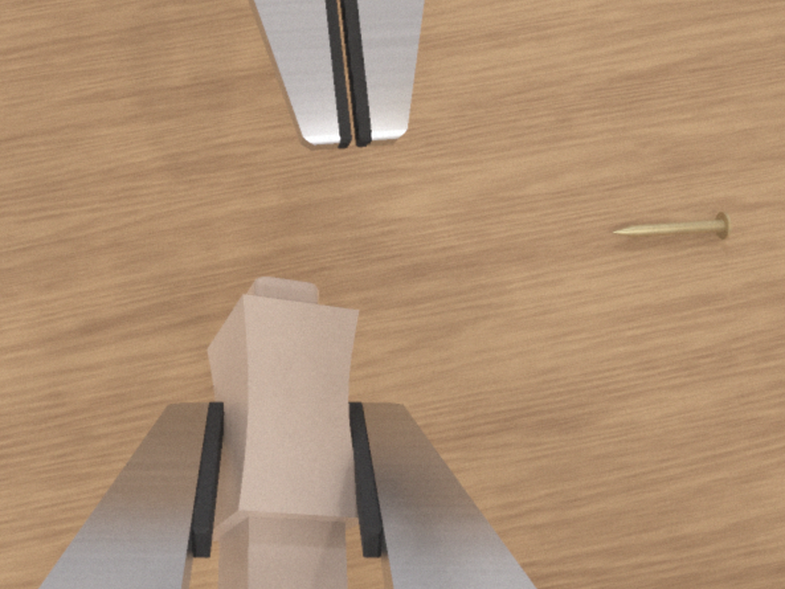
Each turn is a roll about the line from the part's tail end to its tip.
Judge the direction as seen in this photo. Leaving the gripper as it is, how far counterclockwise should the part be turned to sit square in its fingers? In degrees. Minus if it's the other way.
+17.9
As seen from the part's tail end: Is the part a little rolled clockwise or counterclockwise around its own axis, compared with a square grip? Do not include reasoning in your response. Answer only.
clockwise
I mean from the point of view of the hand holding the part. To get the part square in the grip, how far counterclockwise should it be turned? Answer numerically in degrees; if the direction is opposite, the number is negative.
+17.9
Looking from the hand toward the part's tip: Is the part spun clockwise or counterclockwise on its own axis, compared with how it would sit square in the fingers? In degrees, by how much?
clockwise, 17.9°
